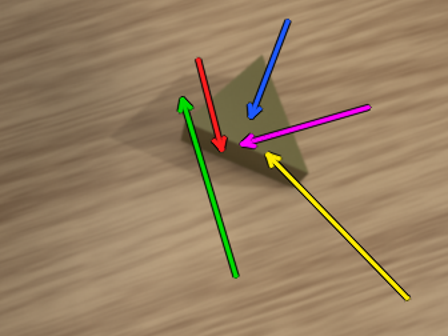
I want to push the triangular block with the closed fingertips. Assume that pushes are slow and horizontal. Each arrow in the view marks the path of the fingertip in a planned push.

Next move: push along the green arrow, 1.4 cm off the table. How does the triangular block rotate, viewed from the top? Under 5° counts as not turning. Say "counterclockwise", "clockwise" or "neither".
clockwise

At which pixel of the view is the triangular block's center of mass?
(246, 125)

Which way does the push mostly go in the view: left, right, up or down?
up

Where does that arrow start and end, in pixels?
From (235, 276) to (182, 99)
